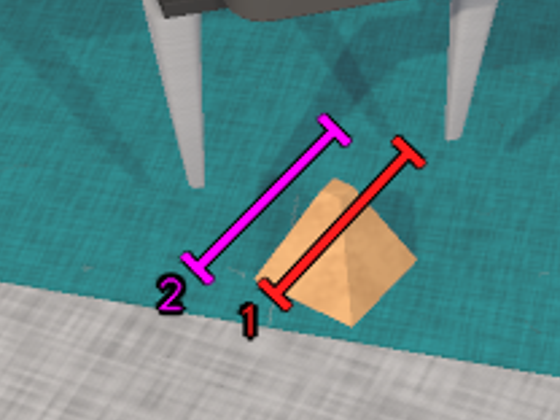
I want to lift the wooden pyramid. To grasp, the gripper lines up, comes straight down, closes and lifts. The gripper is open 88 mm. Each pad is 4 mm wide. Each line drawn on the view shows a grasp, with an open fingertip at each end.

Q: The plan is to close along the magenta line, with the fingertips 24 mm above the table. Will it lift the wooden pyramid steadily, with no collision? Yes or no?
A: No
